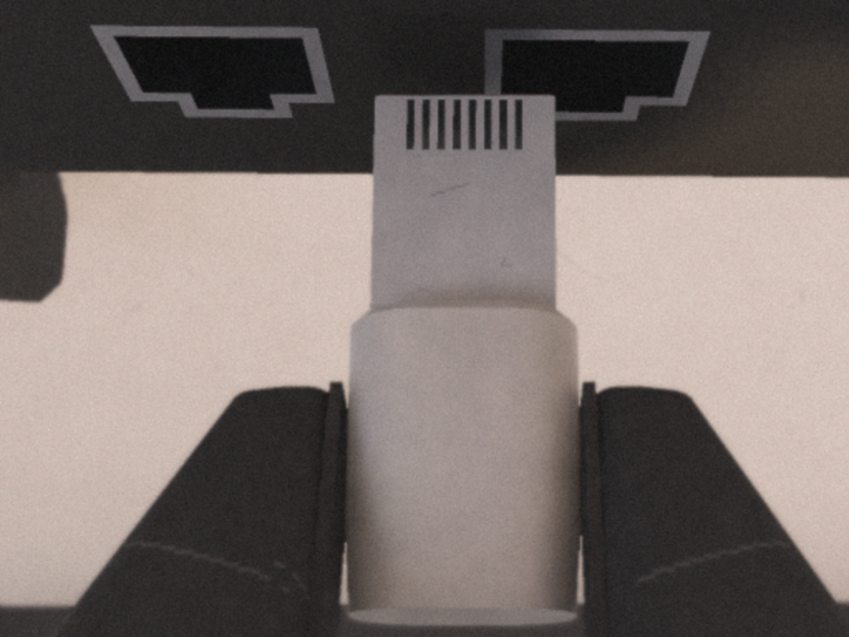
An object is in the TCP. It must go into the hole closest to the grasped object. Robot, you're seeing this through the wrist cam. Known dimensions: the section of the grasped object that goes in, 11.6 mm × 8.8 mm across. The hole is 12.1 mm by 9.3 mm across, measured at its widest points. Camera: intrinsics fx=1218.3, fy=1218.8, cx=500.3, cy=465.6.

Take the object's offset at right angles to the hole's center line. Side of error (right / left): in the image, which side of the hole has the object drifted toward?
Left
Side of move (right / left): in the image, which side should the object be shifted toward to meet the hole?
Right
